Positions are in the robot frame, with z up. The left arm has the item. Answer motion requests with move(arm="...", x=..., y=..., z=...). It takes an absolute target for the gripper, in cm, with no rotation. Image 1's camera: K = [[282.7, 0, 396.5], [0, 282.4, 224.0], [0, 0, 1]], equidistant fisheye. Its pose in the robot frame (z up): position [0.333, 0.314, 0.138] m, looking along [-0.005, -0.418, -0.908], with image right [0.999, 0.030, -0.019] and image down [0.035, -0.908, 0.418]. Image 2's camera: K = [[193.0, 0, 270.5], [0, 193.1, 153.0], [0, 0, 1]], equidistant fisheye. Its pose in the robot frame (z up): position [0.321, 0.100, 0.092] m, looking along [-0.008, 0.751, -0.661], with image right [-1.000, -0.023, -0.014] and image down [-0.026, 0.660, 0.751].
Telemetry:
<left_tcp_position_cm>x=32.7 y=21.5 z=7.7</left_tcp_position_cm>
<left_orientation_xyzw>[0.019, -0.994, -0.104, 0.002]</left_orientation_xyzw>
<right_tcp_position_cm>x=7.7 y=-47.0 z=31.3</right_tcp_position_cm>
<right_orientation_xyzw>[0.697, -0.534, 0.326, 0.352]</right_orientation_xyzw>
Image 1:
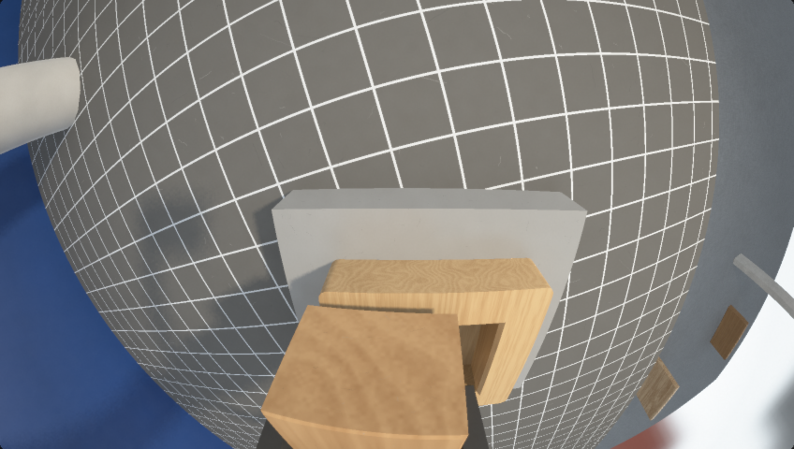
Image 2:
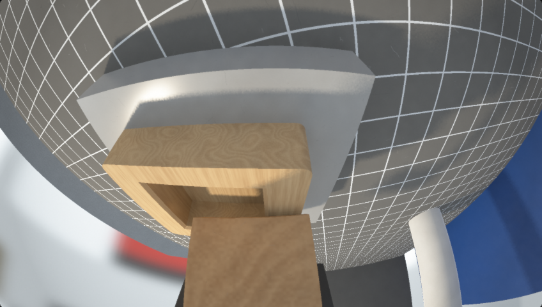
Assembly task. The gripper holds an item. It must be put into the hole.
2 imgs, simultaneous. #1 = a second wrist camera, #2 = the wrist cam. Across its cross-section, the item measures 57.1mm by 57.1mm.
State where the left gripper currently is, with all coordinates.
x=32.7 y=21.5 z=7.7
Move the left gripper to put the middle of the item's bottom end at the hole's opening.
move(arm="left", x=35.0, y=19.9, z=7.2)
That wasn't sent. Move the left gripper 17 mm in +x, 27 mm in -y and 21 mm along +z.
move(arm="left", x=34.4, y=18.8, z=9.8)
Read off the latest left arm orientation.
[0.019, -0.994, -0.104, 0.002]
